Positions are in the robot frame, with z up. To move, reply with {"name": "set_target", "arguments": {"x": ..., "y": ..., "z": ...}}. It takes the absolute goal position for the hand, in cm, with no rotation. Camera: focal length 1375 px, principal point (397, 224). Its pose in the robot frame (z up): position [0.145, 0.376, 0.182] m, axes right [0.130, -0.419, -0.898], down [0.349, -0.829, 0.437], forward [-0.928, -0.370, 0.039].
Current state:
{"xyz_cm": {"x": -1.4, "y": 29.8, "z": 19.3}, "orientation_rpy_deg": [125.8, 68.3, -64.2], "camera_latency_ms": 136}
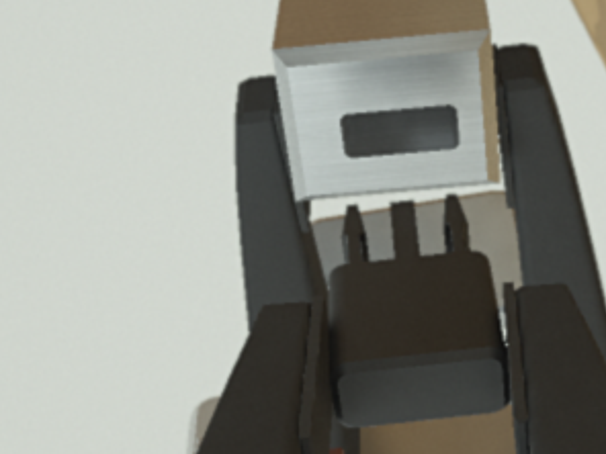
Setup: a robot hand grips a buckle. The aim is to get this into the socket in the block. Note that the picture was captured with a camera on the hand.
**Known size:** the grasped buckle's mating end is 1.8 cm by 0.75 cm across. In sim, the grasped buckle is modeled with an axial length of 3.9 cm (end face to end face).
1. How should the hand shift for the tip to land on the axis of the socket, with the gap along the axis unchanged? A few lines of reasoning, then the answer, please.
Now at {"x": -1.4, "y": 29.8, "z": 19.3}
Move by {"x": 0.1, "y": 0.2, "z": -0.1}
x: -1.4 + 0.1 = -1.3
y: 29.8 + 0.2 = 30.0
z: 19.3 - 0.1 = 19.2
Answer: {"name": "set_target", "arguments": {"x": -1.3, "y": 30.0, "z": 19.2}}
